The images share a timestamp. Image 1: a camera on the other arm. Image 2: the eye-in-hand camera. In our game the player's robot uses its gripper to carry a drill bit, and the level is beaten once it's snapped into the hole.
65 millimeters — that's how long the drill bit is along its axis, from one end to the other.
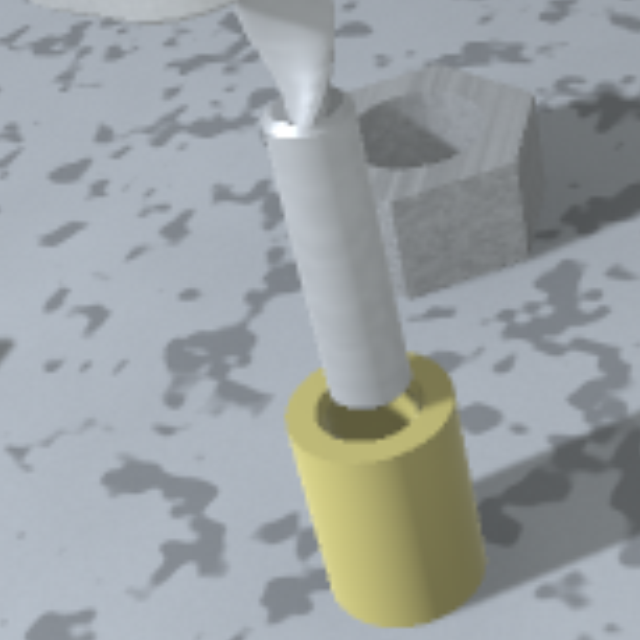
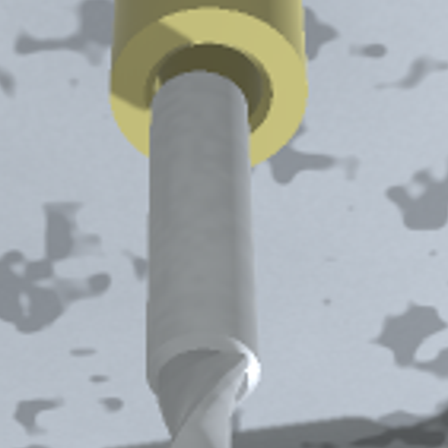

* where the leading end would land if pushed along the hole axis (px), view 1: (374, 399)

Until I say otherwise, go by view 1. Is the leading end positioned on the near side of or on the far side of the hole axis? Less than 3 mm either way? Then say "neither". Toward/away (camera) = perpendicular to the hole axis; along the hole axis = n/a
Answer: neither

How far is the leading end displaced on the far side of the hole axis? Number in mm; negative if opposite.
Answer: 1
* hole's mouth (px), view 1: (369, 404)
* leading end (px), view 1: (371, 386)
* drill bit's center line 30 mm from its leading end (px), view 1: (304, 95)
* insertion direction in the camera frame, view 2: [0.00, -0.78, 0.63]
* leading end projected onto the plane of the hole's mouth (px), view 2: (199, 95)
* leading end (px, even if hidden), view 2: (199, 106)
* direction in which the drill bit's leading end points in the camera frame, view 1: [0.09, 0.70, 0.71]
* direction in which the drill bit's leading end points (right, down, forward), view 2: [-0.01, -0.78, 0.63]
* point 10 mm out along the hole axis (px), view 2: (208, 178)
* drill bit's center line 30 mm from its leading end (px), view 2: (203, 391)

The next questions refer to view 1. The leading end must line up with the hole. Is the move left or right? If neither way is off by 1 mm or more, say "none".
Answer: none

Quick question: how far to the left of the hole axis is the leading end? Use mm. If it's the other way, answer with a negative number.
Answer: -1
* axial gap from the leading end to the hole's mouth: 1 mm
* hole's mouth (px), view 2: (208, 95)
